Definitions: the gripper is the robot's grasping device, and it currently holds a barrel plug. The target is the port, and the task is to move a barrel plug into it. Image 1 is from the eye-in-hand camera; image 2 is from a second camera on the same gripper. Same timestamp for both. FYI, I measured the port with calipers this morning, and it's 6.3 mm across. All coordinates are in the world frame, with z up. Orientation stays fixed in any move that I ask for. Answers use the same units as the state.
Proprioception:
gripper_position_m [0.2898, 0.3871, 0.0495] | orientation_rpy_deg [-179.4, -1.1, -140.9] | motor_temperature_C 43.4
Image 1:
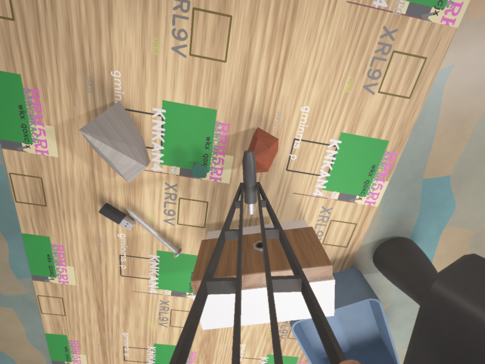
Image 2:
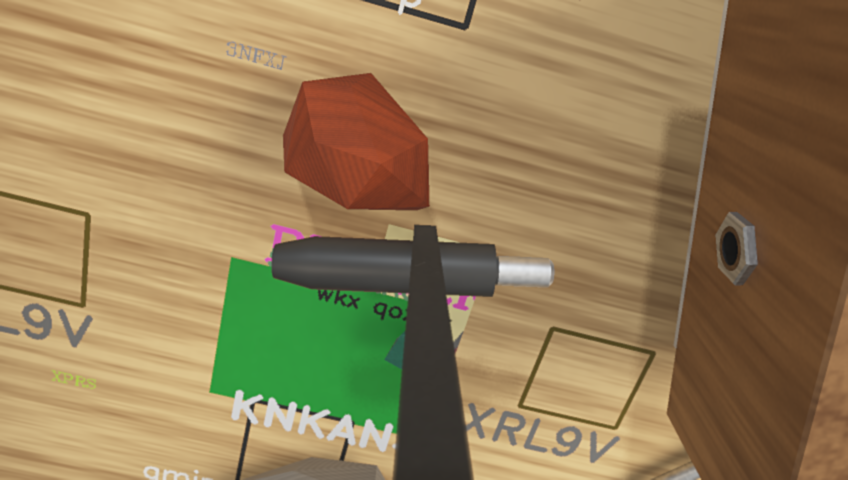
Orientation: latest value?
[-179.4, -1.1, -140.9]
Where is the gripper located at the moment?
[0.2898, 0.3871, 0.0495]
